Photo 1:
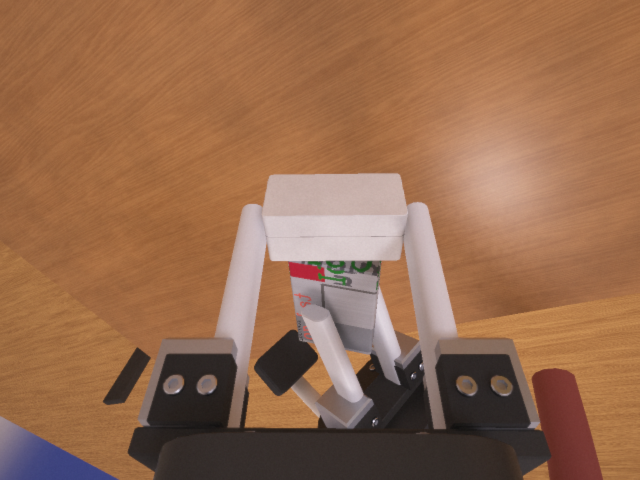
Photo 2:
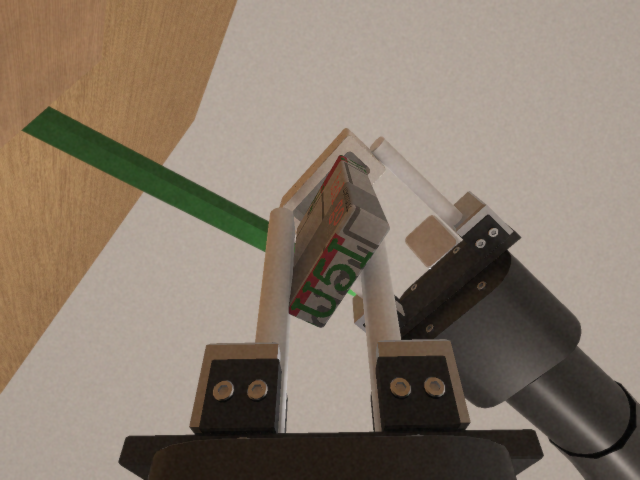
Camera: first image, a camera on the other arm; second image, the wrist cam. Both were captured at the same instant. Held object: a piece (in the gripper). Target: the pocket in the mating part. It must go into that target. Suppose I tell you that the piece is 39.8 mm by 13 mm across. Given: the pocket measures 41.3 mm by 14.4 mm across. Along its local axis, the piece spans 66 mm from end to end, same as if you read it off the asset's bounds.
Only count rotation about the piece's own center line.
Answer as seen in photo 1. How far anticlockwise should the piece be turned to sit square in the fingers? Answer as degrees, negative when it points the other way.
-30
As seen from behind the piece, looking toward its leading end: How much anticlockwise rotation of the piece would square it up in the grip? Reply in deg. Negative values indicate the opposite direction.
+30
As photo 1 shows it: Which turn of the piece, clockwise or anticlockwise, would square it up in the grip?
clockwise
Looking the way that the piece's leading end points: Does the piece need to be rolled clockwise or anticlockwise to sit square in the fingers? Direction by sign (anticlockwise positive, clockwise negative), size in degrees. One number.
+30
